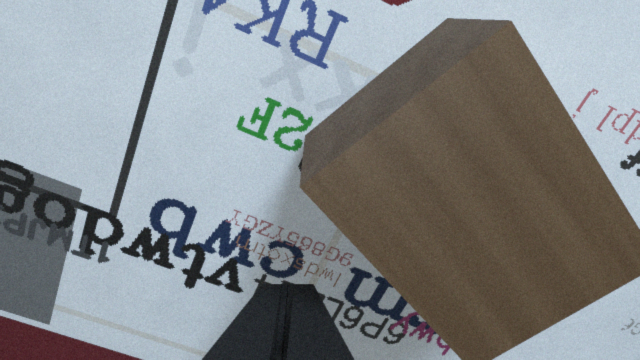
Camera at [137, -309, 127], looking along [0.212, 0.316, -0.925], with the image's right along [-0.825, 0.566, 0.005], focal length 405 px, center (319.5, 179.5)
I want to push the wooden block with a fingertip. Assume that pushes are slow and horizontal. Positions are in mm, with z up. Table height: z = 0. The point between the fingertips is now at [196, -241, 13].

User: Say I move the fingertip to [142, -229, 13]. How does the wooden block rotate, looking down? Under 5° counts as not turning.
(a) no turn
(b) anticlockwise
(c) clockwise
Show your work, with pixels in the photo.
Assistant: The push goes from [288, 294] to [448, 242].
In the photo, it goes mostly right.
The center of mass is at [459, 191]. Projected to the push's height, it's at [450, 180].
The push's line passes below the center of mass.
Pushing right, below the center of mass, turns it counterclockwise.
Answer: b

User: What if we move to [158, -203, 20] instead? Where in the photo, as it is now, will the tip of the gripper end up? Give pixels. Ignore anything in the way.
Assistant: [446, 331]

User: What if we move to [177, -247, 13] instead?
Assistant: [325, 256]
